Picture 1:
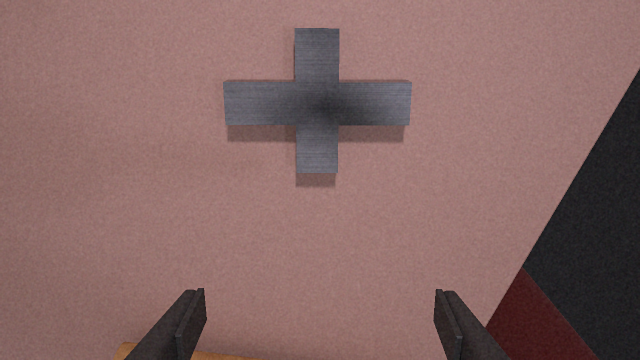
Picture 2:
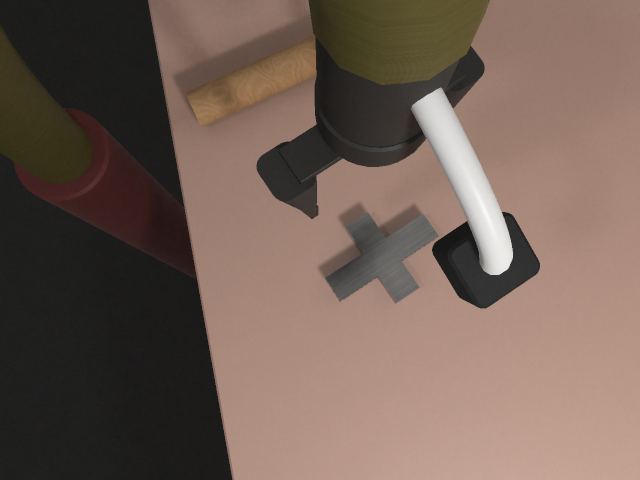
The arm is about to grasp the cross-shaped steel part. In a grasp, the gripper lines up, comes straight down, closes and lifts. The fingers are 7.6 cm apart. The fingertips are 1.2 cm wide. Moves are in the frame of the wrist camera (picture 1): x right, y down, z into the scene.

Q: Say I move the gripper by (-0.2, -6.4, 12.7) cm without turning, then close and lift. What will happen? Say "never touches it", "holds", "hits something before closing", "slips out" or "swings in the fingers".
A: holds

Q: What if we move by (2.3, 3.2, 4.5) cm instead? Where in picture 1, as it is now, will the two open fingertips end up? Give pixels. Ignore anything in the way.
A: (284, 351) and (461, 352)

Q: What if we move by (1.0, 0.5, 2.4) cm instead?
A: (246, 299) and (444, 300)

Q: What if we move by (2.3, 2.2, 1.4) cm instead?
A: (277, 353) and (486, 354)

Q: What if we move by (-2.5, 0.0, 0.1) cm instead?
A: (131, 302) and (357, 303)

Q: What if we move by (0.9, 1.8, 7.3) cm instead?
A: (261, 299) and (416, 300)

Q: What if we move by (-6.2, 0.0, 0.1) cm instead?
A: (23, 302) and (248, 303)

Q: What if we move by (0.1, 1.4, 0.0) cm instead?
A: (208, 345) and (436, 347)
